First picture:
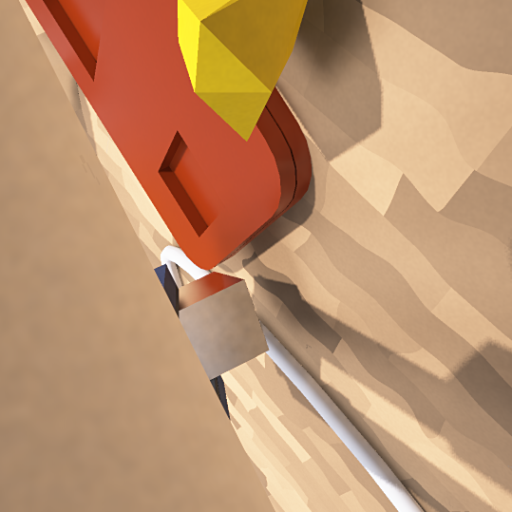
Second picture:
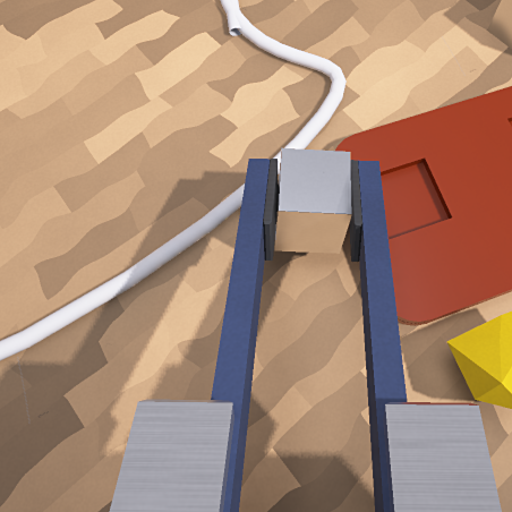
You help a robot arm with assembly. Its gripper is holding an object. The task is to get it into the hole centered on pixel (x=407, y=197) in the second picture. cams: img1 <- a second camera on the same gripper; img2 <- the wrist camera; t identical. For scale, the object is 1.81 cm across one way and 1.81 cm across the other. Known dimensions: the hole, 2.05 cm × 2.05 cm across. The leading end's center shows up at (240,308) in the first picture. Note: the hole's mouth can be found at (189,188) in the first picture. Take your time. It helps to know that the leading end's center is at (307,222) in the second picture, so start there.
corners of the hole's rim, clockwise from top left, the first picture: (177,129), (225,207), (199,237), (157,171)
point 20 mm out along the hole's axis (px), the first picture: (120,225)
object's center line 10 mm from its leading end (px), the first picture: (204,326)
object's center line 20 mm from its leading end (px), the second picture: (313,189)
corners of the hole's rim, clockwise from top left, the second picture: (363,177), (424,157), (452,217), (389,239)
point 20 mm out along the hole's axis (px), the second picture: (419,172)
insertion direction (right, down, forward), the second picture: [-0.04, 0.45, 0.89]
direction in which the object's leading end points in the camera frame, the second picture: [-0.11, 0.56, 0.82]
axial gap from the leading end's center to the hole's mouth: 5 mm
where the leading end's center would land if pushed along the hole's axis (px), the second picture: (307,227)
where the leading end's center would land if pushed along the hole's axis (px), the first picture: (256,298)
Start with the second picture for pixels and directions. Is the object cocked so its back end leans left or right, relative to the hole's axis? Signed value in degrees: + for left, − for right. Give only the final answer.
-1
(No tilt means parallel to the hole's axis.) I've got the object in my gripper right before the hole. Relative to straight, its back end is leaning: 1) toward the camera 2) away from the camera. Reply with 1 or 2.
2
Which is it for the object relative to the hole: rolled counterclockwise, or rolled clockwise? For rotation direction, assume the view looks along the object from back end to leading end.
clockwise
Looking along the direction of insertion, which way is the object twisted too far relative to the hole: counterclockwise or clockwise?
clockwise
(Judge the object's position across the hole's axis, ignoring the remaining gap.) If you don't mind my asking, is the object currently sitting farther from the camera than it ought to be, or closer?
closer
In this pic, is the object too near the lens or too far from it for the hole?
Too near
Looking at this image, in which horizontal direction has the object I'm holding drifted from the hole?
To the left.
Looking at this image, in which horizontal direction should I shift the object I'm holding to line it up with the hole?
To the right.
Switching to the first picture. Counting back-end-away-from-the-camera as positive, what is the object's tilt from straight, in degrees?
7 degrees
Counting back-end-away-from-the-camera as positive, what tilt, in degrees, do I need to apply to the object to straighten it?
-7 degrees
